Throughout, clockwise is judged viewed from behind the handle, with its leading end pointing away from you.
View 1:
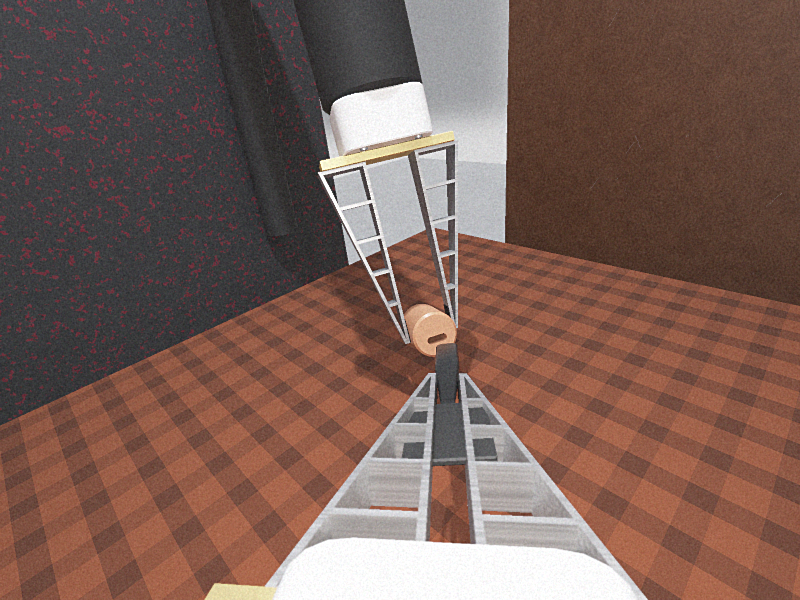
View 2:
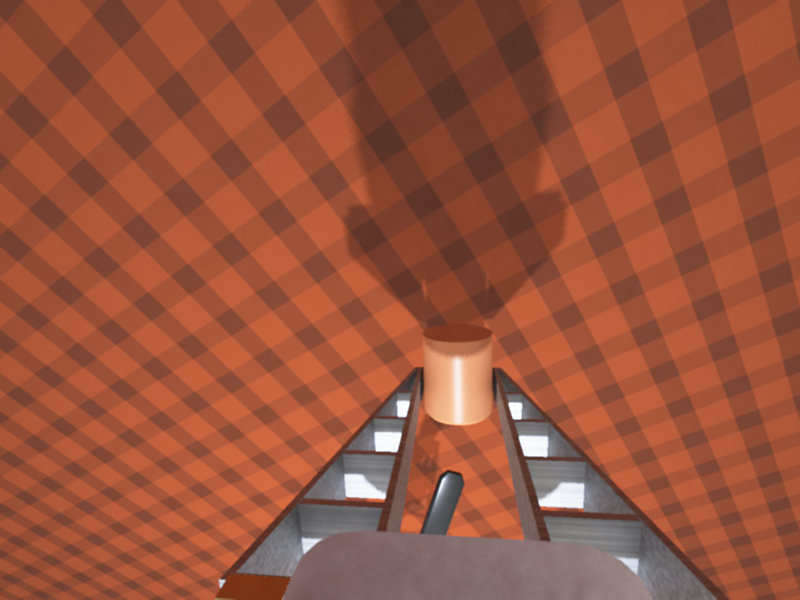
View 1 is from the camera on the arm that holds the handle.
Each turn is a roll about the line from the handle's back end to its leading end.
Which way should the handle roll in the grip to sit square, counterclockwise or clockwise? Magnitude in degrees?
5° clockwise
